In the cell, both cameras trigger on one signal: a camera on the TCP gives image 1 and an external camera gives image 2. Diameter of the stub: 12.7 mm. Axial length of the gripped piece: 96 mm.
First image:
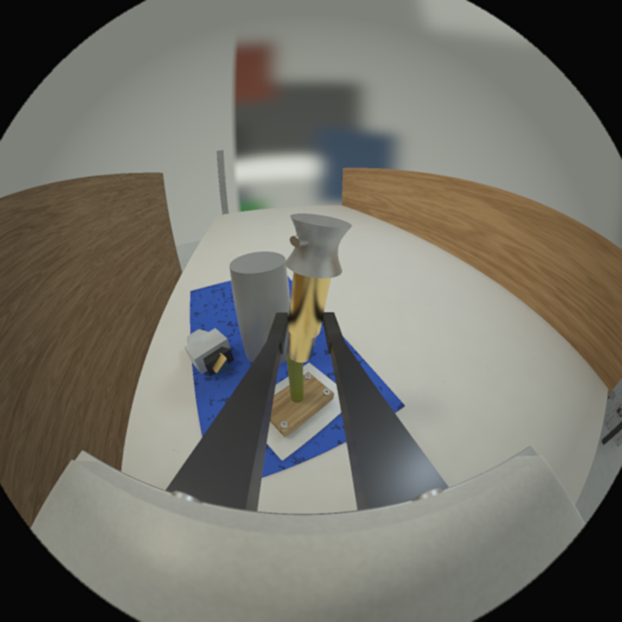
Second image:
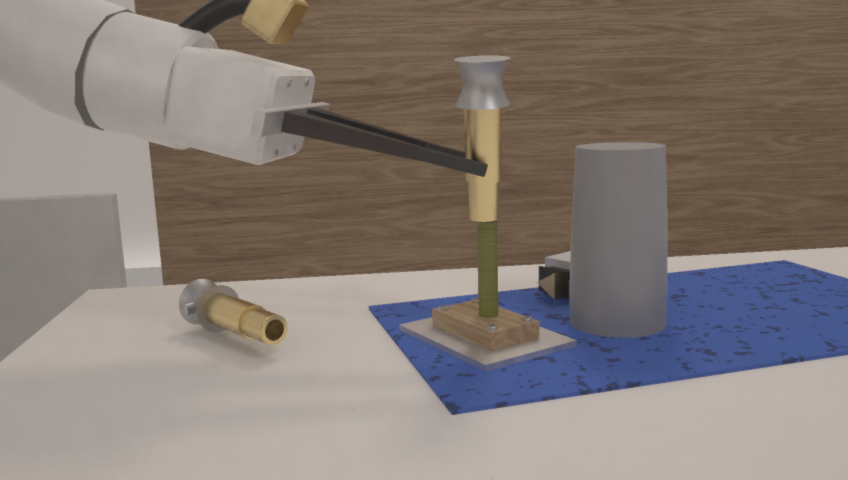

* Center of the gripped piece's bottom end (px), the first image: (299, 353)
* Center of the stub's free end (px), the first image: (294, 354)
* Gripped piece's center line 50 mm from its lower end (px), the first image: (309, 294)
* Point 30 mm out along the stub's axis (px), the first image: (292, 323)
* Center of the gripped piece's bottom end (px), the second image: (484, 217)
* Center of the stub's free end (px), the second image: (486, 221)
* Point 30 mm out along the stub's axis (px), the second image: (486, 173)
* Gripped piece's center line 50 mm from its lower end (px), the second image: (483, 137)
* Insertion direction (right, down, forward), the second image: [0.03, 0.98, 0.20]
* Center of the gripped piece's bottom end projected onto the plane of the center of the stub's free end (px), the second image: (484, 222)
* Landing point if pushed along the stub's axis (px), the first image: (299, 355)
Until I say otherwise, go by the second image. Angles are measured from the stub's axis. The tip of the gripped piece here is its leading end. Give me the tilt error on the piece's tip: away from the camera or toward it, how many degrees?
Away from the camera, 8°
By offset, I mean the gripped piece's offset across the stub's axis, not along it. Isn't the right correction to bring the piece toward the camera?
No
